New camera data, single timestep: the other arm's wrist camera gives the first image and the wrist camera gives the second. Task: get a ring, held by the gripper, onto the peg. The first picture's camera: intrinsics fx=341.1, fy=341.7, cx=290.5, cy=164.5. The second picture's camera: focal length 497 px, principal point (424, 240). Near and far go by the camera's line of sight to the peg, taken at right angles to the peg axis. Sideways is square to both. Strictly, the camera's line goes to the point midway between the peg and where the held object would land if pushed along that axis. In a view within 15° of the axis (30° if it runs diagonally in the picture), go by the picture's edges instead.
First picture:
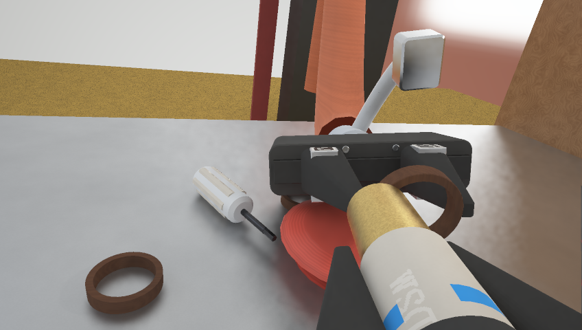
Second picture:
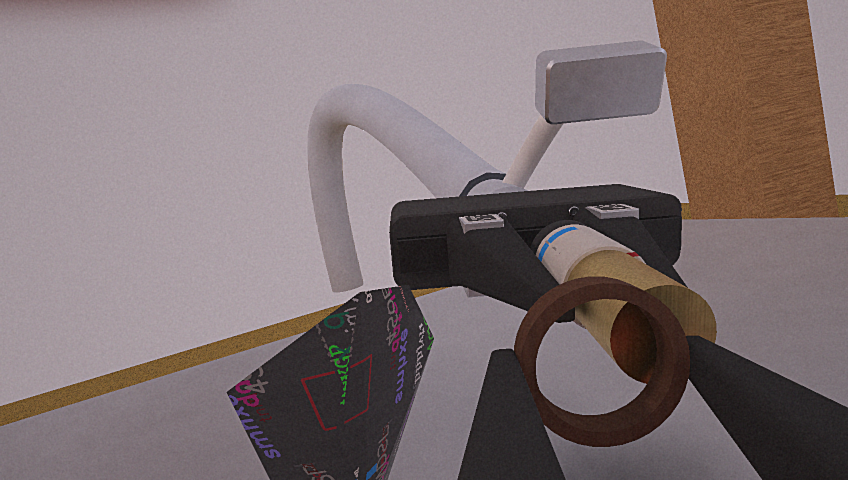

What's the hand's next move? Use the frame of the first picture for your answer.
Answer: Swing the ring's tail end 2.8 degrees left and 4.3 degrees farther from the camera, pivoting on its leading end. Shift the ring 14 mm left and 11 mm closer to the camera. Then slide it straight on.
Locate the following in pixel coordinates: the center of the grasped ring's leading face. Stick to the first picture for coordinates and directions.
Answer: (418, 213)
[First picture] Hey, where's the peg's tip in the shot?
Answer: (377, 211)
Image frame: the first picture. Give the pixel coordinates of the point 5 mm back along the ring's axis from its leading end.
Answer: (414, 207)
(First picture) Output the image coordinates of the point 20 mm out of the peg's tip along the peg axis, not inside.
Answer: (367, 192)
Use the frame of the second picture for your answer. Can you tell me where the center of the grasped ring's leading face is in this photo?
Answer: (592, 353)
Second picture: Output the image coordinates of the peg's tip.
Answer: (663, 336)
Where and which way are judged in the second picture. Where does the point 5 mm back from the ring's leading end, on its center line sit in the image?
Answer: (599, 361)
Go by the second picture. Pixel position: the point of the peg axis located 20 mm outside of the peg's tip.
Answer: (710, 375)
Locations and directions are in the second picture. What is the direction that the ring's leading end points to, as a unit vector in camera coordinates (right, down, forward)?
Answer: [0.00, -0.11, 0.99]
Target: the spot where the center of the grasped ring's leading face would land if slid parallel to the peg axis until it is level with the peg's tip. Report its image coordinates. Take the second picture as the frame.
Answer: (589, 350)
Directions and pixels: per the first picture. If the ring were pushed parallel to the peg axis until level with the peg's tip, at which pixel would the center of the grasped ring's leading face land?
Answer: (419, 215)
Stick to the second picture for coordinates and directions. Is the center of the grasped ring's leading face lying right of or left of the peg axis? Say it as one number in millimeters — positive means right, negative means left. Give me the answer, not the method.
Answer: -15
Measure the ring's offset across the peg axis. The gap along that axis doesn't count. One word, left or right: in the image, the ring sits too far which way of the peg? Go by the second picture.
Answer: left
